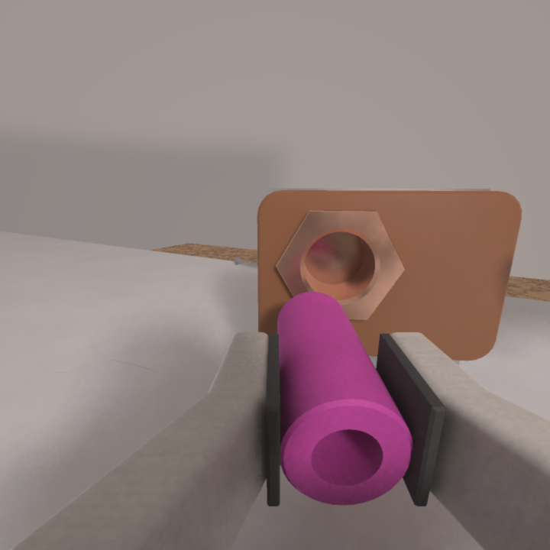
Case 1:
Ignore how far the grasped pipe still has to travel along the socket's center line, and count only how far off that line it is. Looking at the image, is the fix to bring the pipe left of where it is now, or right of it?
The fix is to bring it right.
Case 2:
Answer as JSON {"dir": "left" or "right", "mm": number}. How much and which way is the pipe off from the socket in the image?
{"dir": "left", "mm": 14.3}
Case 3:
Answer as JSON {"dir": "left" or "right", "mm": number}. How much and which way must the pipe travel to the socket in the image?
{"dir": "right", "mm": 14.3}
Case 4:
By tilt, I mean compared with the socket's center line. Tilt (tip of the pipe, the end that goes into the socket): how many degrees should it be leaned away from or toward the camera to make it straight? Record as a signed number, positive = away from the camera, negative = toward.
3°
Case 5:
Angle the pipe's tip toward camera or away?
away
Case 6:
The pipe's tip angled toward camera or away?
toward
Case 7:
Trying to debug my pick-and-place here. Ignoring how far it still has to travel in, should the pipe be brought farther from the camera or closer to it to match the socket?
Closer
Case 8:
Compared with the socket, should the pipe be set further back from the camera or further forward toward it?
Further forward
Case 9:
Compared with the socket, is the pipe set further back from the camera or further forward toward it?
Further back
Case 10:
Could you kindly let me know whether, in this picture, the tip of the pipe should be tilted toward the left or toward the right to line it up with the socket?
The tip should be tilted toward the right.
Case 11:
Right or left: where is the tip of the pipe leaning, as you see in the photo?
left
